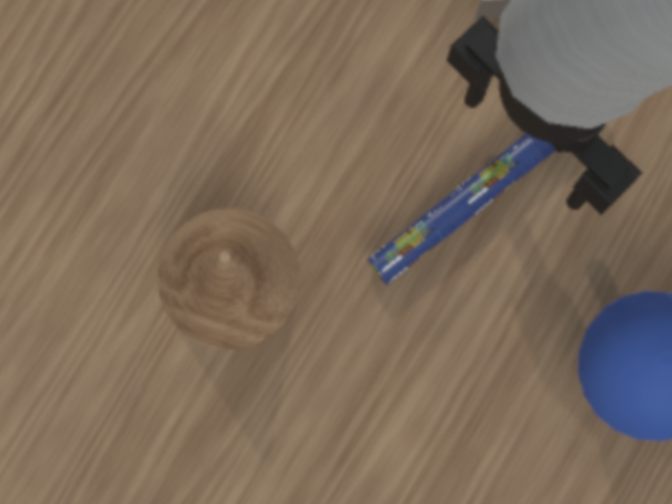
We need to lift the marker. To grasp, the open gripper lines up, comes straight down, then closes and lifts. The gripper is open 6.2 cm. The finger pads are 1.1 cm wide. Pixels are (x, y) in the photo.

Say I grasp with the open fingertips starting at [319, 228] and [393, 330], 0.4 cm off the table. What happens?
The fingers miss it, and close on air.
